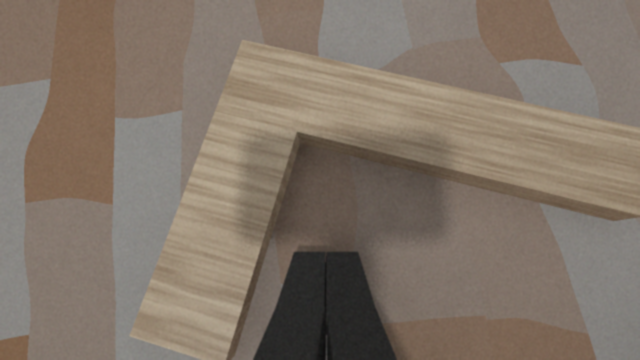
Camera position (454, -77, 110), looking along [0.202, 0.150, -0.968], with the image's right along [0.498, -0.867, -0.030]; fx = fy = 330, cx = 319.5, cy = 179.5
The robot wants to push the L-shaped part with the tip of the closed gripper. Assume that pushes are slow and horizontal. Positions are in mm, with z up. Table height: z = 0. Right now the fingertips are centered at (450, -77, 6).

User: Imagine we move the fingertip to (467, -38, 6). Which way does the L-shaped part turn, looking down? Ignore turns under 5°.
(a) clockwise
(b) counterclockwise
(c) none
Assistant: a
